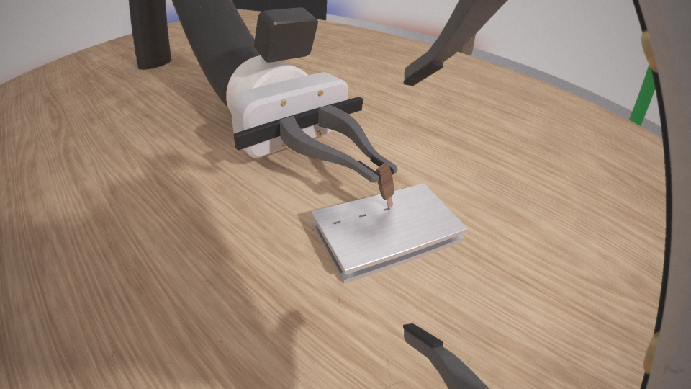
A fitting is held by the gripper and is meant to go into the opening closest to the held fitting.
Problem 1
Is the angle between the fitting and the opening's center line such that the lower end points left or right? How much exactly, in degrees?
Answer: 16.9 degrees right

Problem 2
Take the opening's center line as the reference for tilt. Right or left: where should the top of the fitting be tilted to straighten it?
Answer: right

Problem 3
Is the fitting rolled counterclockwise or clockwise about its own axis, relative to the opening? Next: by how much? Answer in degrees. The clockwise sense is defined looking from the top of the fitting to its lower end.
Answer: Can't tell exactly from this view: probably between 5.0 degrees counterclockwise and 58.0 degrees counterclockwise. I'd look again from closer, or from another side.

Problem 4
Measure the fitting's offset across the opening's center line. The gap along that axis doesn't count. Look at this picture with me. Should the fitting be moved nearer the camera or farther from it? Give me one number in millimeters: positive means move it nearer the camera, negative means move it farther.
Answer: +3 mm

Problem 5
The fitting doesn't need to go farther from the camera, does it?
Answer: No, it doesn't.

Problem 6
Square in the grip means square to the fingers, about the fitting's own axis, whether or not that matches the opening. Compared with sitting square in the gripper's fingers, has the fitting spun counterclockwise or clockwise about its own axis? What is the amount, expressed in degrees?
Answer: Unclear from this view: somewhere between 45.0 degrees clockwise and 8.0 degrees counterclockwise. A closer look or another angle would help.
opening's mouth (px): (386, 209)
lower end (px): (390, 206)
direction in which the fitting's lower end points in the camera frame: [0.24, 0.78, 0.58]
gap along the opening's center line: 1 mm
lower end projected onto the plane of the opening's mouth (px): (390, 207)
